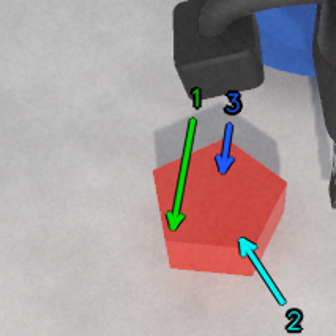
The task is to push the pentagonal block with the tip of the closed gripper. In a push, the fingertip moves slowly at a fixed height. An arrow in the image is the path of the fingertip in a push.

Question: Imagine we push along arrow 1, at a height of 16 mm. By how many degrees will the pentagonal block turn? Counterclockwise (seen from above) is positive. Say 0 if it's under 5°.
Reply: 42
